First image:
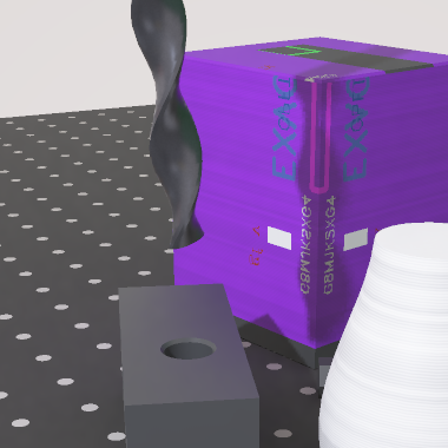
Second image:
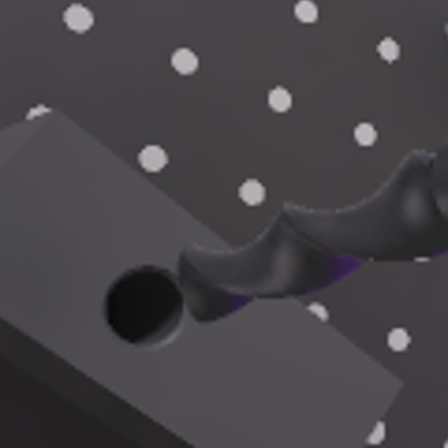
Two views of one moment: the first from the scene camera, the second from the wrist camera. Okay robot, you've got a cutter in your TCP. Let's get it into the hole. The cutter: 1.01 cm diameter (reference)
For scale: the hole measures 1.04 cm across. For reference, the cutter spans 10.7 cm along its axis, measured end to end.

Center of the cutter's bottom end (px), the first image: (186, 240)
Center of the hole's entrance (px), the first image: (188, 348)
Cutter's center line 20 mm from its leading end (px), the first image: (174, 143)
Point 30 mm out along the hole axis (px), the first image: (185, 211)
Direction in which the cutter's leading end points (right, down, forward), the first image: [0.08, 0.89, 0.44]
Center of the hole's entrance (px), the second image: (147, 308)
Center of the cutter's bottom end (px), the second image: (197, 283)
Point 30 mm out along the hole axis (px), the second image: (241, 305)
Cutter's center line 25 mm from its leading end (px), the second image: (294, 249)
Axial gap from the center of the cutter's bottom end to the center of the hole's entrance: 25.3 mm
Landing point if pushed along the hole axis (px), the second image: (122, 288)
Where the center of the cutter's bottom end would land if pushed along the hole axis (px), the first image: (189, 356)
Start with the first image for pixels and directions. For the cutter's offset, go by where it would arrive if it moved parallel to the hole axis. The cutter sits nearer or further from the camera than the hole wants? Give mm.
Nearer, 4.4 mm.
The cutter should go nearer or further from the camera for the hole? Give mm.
Further, 4.4 mm.
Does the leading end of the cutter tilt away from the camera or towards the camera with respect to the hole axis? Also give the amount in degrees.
4.0° away
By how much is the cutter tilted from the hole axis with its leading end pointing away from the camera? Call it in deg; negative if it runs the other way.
4.0
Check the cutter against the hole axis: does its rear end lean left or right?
Left
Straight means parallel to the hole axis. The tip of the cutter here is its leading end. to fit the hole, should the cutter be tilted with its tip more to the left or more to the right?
left
